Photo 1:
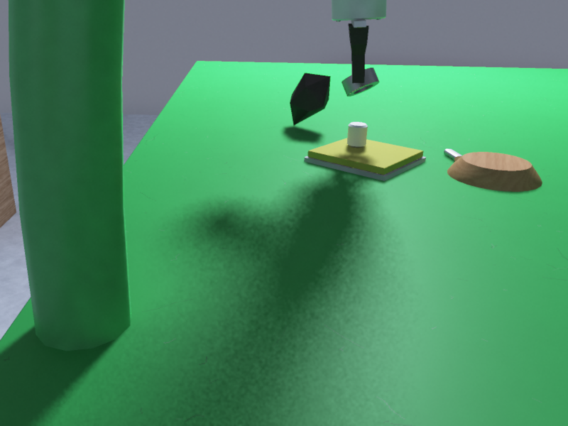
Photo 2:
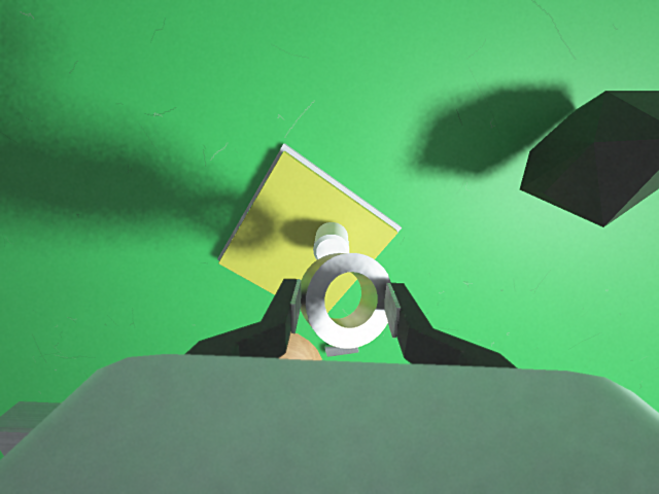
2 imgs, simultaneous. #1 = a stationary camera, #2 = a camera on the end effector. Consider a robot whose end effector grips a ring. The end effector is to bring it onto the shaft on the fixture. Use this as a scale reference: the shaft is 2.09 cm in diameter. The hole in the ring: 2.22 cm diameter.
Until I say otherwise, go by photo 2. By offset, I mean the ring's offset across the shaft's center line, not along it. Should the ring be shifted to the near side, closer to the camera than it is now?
Yes
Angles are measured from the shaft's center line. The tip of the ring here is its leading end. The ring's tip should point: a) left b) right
b
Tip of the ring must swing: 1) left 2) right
2
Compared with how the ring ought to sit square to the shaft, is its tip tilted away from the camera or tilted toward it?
Away from the camera
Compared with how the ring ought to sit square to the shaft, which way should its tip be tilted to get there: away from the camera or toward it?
Toward it
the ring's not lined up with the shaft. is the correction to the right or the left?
to the left
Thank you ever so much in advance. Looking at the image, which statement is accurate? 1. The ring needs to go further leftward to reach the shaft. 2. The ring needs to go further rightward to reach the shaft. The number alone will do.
1
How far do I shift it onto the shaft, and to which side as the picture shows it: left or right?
4.3 mm to the left
